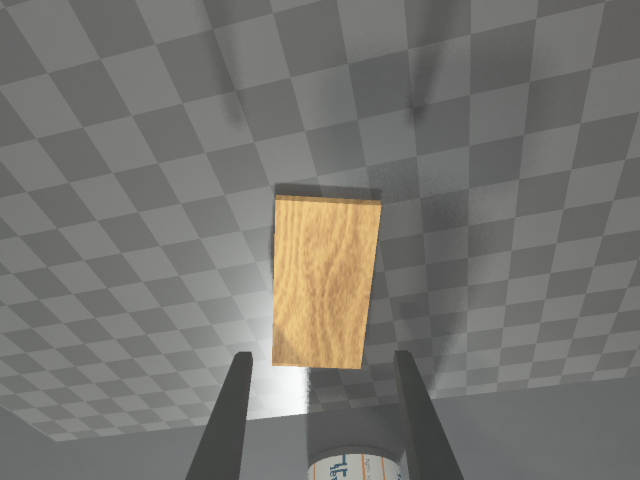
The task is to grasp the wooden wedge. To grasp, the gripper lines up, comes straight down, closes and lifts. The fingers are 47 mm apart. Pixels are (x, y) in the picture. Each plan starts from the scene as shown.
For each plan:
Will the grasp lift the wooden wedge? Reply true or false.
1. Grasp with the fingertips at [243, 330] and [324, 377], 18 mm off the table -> false
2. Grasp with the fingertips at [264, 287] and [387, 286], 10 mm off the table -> true
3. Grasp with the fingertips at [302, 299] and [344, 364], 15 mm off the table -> false
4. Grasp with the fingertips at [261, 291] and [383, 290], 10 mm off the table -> true
